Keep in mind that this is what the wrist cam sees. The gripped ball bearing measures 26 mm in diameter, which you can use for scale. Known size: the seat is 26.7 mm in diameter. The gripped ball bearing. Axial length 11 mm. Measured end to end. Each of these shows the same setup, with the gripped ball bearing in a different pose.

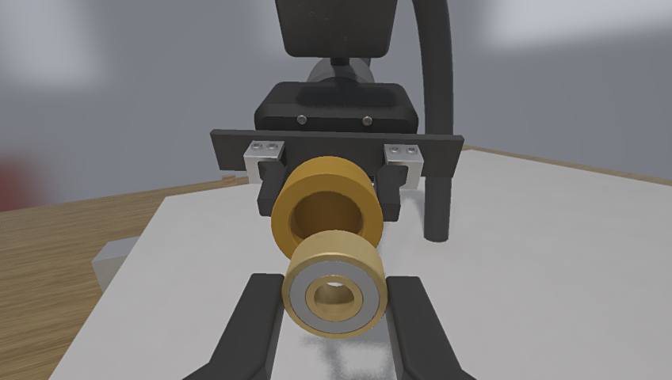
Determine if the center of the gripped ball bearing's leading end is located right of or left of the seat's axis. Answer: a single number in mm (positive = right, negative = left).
3.5

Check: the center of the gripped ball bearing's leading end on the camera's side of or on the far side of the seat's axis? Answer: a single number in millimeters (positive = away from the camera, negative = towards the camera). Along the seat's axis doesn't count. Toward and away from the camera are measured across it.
0.9

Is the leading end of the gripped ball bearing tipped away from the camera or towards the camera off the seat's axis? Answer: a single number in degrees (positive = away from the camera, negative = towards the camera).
0

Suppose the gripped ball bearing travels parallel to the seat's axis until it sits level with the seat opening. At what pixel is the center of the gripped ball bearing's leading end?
(336, 229)

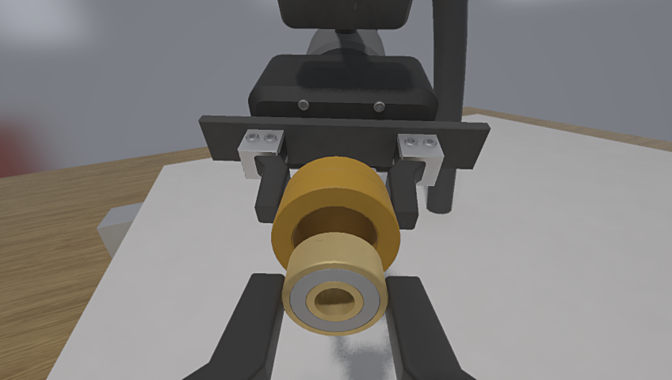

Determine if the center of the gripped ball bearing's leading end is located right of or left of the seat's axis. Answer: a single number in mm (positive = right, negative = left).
0.0

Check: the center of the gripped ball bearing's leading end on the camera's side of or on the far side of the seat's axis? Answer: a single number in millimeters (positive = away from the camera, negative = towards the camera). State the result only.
0.0

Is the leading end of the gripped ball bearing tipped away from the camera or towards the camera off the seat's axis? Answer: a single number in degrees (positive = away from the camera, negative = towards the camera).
0

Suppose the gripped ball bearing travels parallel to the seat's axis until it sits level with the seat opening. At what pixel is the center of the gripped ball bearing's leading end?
(335, 243)

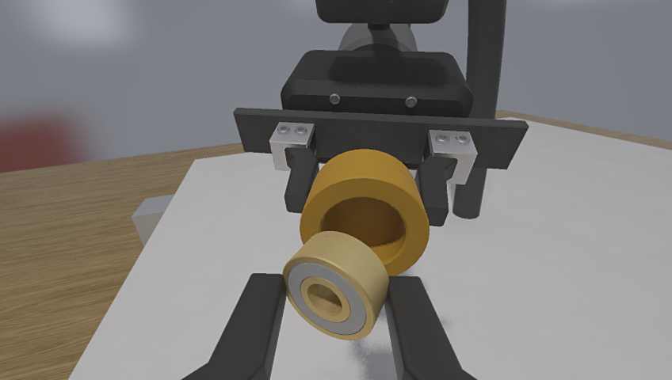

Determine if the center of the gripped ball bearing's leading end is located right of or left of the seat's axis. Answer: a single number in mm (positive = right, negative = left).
-4.9

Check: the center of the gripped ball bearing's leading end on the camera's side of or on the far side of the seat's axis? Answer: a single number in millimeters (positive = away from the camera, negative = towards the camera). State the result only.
2.3

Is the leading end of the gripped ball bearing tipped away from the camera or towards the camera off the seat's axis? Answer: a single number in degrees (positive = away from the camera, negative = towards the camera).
0

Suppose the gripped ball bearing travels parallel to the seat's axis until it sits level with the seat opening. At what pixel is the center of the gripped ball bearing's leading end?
(346, 239)

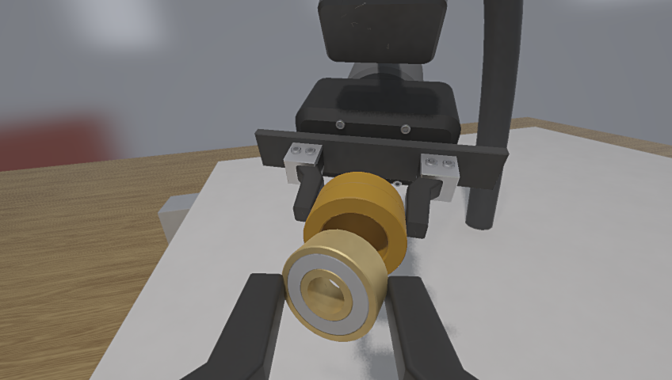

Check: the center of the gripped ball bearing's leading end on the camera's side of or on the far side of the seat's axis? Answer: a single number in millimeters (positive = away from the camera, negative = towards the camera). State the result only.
-11.8

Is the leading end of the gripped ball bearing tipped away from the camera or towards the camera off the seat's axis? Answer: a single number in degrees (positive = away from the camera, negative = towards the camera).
10

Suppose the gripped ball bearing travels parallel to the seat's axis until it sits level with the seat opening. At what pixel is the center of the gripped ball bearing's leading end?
(353, 217)

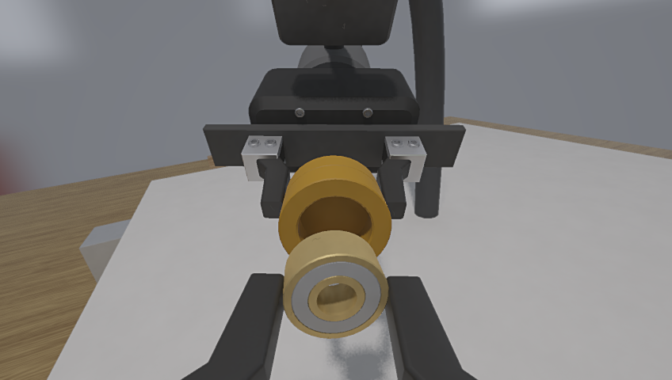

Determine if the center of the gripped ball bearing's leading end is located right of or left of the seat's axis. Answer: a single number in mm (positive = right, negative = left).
-1.9

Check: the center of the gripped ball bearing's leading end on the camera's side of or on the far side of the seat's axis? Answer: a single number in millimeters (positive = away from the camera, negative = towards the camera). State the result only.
-2.1

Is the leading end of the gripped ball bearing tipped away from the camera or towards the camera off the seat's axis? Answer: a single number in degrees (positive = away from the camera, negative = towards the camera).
4

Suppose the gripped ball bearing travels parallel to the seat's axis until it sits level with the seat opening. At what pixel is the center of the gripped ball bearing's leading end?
(329, 225)
